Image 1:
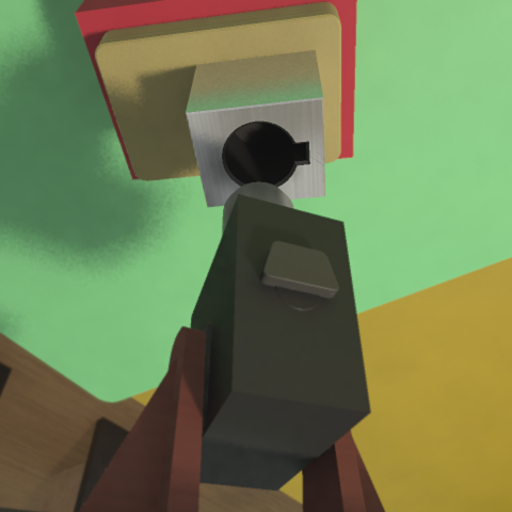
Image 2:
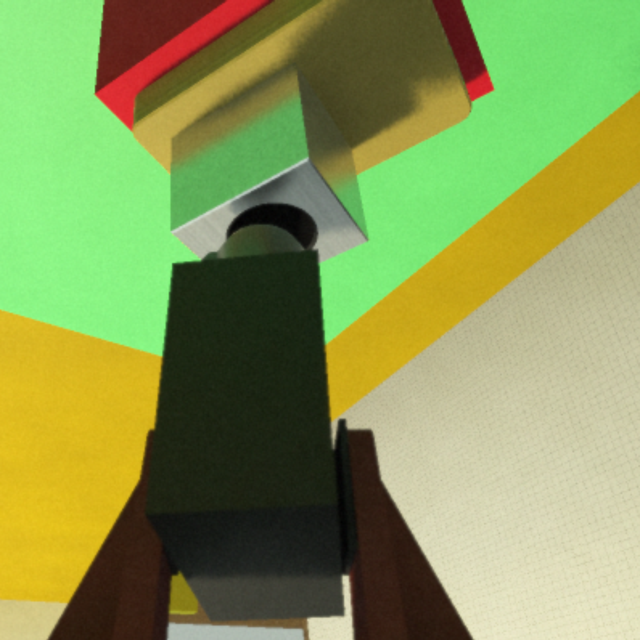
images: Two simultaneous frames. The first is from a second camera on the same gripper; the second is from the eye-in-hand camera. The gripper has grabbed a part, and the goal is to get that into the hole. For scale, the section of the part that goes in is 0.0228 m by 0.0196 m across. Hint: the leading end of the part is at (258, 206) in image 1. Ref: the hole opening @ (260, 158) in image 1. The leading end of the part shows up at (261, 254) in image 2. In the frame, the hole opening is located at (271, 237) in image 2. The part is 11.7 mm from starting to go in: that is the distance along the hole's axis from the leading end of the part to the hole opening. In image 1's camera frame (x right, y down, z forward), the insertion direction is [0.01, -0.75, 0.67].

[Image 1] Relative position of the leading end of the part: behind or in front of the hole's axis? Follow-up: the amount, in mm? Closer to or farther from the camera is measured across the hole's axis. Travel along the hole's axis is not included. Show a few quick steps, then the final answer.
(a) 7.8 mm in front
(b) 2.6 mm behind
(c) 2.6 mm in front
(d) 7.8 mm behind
Image 1: tip at (258, 206), hole at (260, 158)
Image 2: tip at (261, 254), hole at (271, 237)
Let g be the gap along the axis, d the offset away from image 1's camera, and s the offset to the right in image 1
s ≈ -0.2 mm
In image 1 it looks 12.6 mm out along the axis: 0.5 g + 0.87 d = 12.6
In image 2 it looks 3.4 mm out along the axis: 0.73 g - 0.64 d + 0.24 s = 3.4
Solving: g = 11.6 mm, d = 7.8 mm
=> d
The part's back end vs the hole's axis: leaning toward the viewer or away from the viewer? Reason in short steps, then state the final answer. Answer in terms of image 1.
Tip at (258, 206)
50 mm back along its center line: (259, 360)
If it were straight, that would be at (256, 344)
The difference has a component of 16.4 px away from the viewer
At about 2.89 px/mm, that's 16.4 / 2.89 = 5.7 mm
Its back end leans asin(5.7 / 50) = 7° that way, so its tip points toward the viewer
=> away
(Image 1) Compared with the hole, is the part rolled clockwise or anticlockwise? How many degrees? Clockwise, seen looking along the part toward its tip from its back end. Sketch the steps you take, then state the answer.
Across its tip, its midline runs from (225, 197) to (290, 214)
Matched to the hole, that would run from (224, 209) to (293, 202)
So it's rolled about 25° clockwise
=> clockwise, 25°
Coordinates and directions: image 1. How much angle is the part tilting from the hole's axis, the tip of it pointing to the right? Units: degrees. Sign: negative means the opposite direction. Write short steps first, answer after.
Tip at (258, 206)
50 mm back along its center line: (259, 360)
If it were straight, that would be at (256, 344)
The difference has a component of 3.2 px to the right
At about 4.62 px/mm, that's 3.2 / 4.62 = 0.7 mm
Its back end leans asin(0.7 / 50) = 1° that way, so its tip points to the left
=> -1
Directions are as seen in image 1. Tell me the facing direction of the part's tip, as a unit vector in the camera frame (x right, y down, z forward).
[0.00, -0.82, 0.58]
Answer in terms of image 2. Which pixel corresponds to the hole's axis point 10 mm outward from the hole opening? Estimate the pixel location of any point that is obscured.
(274, 270)
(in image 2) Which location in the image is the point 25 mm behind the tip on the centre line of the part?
(261, 343)
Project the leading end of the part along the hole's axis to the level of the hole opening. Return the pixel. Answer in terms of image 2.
(258, 215)
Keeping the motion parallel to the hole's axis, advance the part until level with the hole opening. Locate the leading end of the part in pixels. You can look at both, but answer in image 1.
(259, 182)
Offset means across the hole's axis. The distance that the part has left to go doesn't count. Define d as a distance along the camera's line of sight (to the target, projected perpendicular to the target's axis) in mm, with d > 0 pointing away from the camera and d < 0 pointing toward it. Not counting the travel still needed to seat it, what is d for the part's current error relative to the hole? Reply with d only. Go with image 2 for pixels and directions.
-7.4
